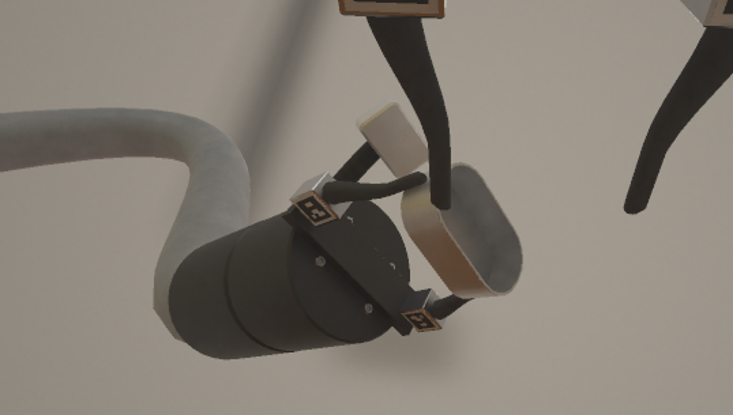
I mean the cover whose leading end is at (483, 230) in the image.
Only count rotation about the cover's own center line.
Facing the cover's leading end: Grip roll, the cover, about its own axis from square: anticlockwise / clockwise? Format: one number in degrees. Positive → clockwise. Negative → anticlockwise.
4

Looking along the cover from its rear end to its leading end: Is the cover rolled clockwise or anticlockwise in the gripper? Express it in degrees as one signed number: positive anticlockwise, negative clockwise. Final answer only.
4

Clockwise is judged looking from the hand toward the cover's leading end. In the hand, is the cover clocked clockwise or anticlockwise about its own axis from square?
Anticlockwise
